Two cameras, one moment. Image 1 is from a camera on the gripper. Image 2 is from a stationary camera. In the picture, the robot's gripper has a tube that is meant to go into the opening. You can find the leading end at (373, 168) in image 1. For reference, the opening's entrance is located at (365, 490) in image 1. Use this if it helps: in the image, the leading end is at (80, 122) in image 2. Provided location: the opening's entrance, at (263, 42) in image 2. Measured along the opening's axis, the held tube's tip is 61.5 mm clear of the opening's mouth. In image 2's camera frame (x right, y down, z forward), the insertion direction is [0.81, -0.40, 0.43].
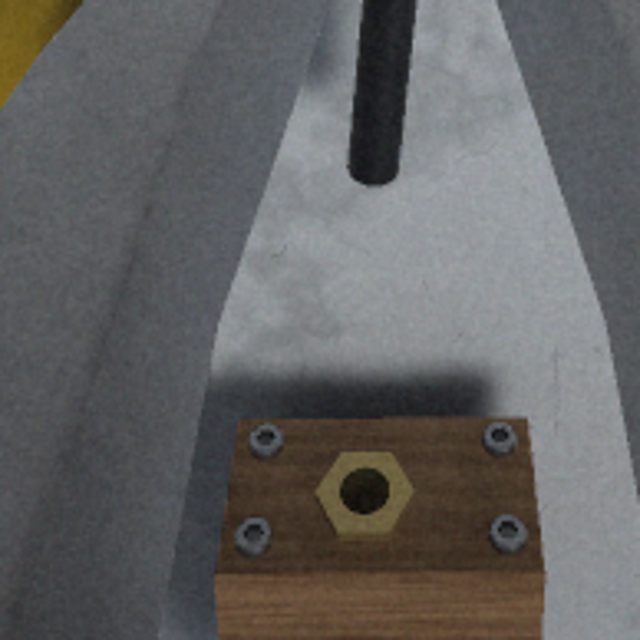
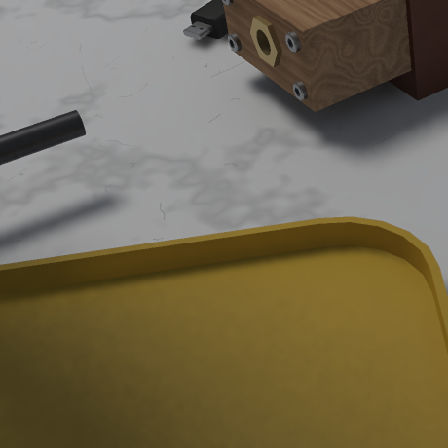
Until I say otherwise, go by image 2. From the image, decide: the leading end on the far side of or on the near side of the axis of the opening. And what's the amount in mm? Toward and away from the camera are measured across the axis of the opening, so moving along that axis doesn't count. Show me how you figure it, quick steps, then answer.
Image 2: leading end at (80, 122), opening at (263, 42)
Image 1: leading end at (373, 168), opening at (365, 490)
Let g be the gap along the axis, d the offset away from image 2's camera, and s the offset downward in image 2
s ≈ 2.0 mm
In image 2 it looks 57.9 mm out along the axis: 0.92 g + 0.39 d = 57.9
In image 1 it looks 1.9 mm across the axis (right is positive): 0.88 d - 0.48 s = 1.9
Solving: g = 61.6 mm, d = 3.2 mm
Answer: Far side, 3.2 mm
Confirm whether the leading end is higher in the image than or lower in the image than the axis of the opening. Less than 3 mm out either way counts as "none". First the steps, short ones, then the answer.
Leading end at (80, 122), opening at (263, 42)
Gap along the axis ≈ 61.5 mm
Pushed straight in, it lands at (262, 50)
Its miss has a component of 6.7 px toward the bottom of the picture
Scale that way ≈ 3.28 px/mm
Offset = 6.7 / 3.28 = 2.0 mm
Answer: none
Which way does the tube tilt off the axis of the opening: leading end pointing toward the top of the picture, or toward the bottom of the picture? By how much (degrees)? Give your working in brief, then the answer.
Leading end at (80, 122)
20 mm back along its center line: (13, 145)
If it were straight, that would be at (15, 148)
The difference has a component of 3.4 px toward the top of the picture
At about 3.58 px/mm, that's 3.4 / 3.58 = 0.9 mm
Its back end leans asin(0.9 / 20) = 3° that way, so its leading end points toward the bottom of the picture
Answer: Down, 3°
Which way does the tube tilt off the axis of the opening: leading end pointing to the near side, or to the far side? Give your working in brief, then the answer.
Leading end at (80, 122)
20 mm back along its center line: (13, 145)
If it were straight, that would be at (15, 148)
The difference has a component of 1.1 px to the far side
At about 0.73 px/mm, that's 1.1 / 0.73 = 1.5 mm
Its back end leans asin(1.5 / 20) = 4° that way, so its leading end points to the near side
Answer: Near side
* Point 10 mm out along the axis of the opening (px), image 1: (364, 445)
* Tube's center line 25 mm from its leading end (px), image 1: (387, 24)
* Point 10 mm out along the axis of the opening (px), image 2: (235, 53)
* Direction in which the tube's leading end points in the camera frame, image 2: [0.86, -0.36, 0.37]
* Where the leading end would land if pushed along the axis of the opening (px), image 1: (376, 471)
